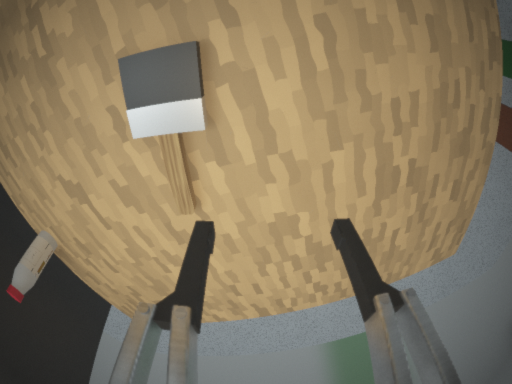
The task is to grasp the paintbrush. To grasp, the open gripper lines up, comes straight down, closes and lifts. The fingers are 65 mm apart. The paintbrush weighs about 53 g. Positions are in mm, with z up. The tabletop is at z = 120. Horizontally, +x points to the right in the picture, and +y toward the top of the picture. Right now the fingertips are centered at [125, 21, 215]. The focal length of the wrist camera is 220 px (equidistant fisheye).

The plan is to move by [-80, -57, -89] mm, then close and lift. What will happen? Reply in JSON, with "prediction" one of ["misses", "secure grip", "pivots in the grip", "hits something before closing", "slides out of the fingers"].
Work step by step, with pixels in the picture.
Open fingertips: [158, 208] and [216, 208]
Their height above the table: 6 mm
Way in: clear.
The fingers overlap it by 6 mm from their tips.
Width at the pads: 17 mm
Once gripped, the pads press on it head-on.
Weight: about 53 g
Center of mass: [167, 119], 94 mm horizontally from the middle of where it's gripped
The pads can hold that.
Answer: {"prediction": "secure grip"}
